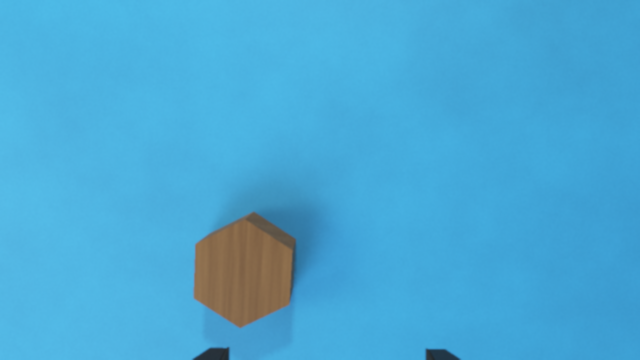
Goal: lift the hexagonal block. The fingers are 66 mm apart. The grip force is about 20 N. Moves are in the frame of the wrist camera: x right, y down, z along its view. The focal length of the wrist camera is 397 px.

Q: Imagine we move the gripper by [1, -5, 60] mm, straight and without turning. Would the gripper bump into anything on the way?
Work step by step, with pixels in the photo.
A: Path of the gripper's tip: [327, 354] to [326, 289]
Height above the table: 74 mm to 14 mm
After 53 mm, a finger hits the hexagonal block at [255, 300].
Answer: Yes.
